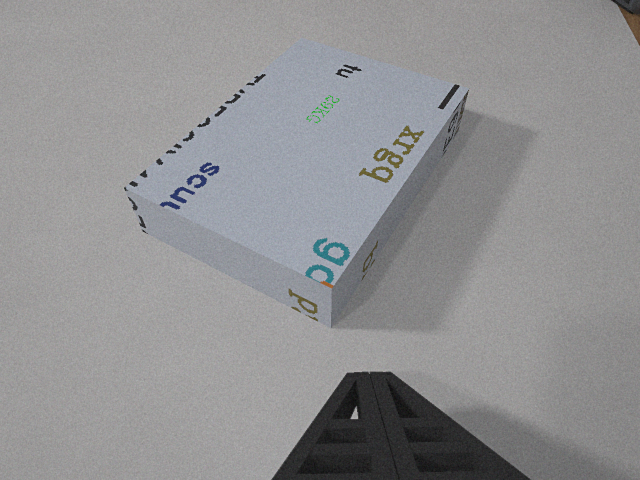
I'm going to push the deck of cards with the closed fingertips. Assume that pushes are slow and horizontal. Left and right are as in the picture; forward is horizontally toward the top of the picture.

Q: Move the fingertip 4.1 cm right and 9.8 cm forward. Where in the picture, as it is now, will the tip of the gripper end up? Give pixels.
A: [474, 98]

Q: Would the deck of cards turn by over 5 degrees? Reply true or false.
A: false

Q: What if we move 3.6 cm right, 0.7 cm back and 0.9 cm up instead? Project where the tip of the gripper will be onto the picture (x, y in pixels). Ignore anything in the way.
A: [576, 401]

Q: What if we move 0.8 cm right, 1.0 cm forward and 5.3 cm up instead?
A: [450, 151]

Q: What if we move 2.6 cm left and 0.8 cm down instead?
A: [246, 399]
